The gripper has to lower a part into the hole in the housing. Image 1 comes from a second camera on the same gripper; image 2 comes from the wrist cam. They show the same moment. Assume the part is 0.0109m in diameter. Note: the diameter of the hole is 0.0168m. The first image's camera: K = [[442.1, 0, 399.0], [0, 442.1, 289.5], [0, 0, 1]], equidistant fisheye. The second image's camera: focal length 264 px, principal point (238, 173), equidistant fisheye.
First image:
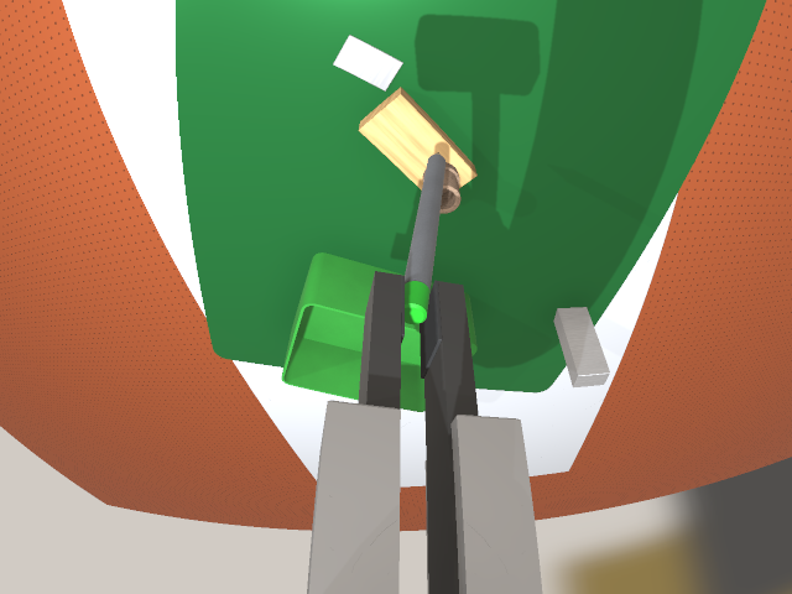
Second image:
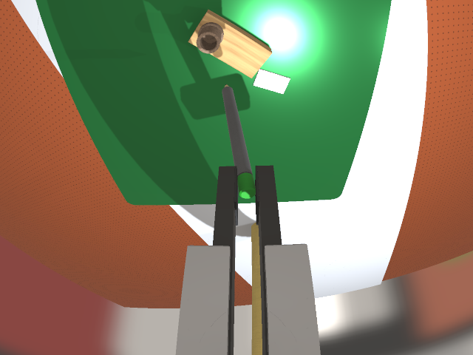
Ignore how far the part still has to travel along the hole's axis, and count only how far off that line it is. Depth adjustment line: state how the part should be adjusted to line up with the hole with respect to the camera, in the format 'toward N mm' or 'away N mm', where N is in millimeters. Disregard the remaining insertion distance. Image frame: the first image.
away 44.8 mm
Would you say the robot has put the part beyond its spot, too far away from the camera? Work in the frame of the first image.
No
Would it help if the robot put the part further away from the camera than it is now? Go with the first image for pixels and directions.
Yes
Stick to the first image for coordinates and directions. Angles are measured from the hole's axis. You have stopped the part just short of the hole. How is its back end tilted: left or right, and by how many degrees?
Left, 7°
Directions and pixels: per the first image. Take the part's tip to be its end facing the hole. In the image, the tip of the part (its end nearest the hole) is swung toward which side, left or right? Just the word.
right
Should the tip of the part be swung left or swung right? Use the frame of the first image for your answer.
It should be swung left.
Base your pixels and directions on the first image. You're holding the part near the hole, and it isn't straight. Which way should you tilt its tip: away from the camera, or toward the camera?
toward
